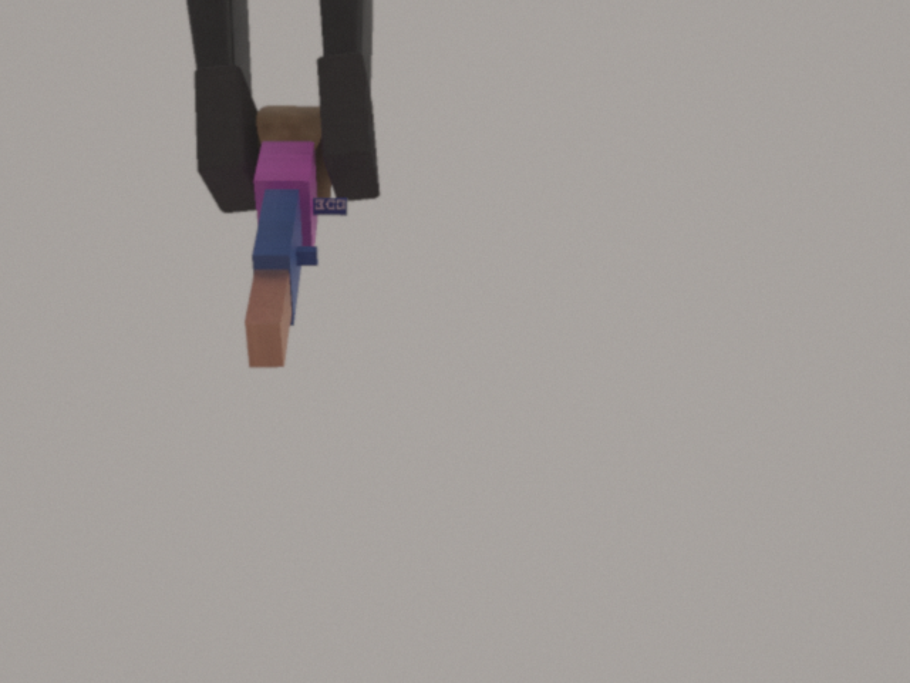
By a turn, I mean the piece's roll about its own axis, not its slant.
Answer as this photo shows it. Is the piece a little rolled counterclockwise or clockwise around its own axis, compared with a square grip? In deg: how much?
Clockwise, 6°

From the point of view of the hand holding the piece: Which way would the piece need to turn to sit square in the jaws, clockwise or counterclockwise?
Clockwise

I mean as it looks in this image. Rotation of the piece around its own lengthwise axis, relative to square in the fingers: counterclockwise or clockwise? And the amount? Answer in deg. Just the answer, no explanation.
Clockwise, 6°
